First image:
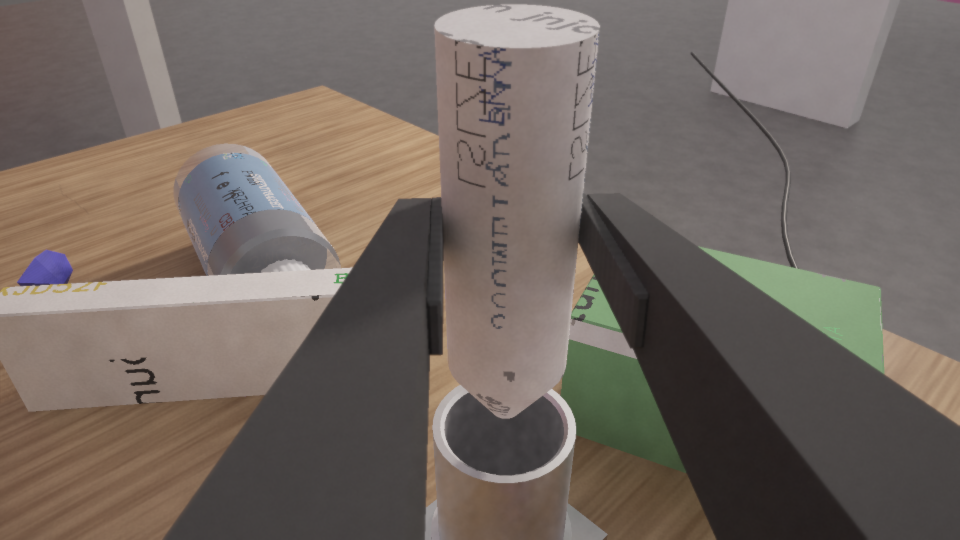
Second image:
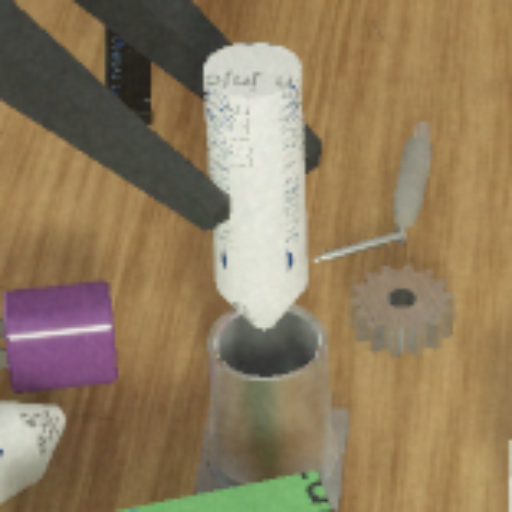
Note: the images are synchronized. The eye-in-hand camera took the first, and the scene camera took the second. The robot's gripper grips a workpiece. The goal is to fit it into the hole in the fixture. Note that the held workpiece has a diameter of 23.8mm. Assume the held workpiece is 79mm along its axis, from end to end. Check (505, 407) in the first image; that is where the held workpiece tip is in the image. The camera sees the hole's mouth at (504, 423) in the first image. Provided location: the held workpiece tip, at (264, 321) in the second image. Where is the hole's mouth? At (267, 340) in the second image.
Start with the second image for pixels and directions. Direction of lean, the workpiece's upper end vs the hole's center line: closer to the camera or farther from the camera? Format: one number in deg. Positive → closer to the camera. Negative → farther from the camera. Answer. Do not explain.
0
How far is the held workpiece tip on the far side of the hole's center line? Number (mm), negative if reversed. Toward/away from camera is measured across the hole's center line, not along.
0.7
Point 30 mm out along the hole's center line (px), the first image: (507, 316)
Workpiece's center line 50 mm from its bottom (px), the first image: (511, 201)
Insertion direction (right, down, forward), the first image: [0.00, 0.83, 0.56]
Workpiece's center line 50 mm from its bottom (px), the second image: (256, 166)
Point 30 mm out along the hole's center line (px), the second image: (263, 250)
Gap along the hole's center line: 5.9 mm
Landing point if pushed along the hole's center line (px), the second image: (264, 338)
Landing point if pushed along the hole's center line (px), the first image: (504, 427)
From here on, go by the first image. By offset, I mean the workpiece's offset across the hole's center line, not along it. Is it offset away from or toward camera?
Toward
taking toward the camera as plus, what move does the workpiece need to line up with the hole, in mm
-1.0 mm
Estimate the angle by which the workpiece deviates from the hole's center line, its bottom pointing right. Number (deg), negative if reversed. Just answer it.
0
